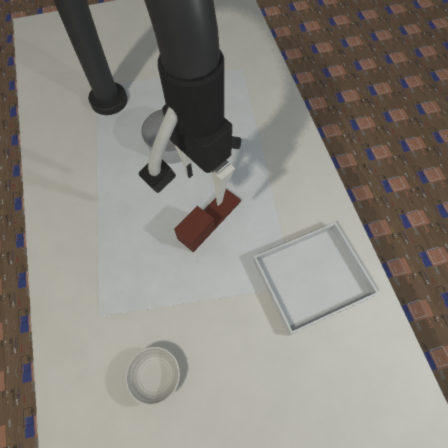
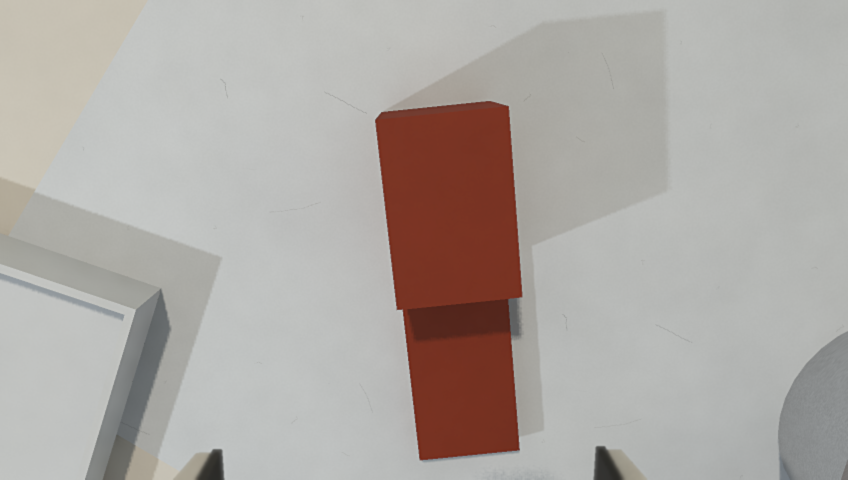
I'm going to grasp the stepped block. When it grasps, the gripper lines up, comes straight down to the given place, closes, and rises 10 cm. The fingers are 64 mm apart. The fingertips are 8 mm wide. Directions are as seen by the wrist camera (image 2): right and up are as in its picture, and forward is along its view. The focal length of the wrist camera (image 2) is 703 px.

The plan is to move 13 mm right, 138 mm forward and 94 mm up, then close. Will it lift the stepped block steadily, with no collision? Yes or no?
No

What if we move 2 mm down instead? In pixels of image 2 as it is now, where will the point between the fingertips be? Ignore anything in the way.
(410, 478)
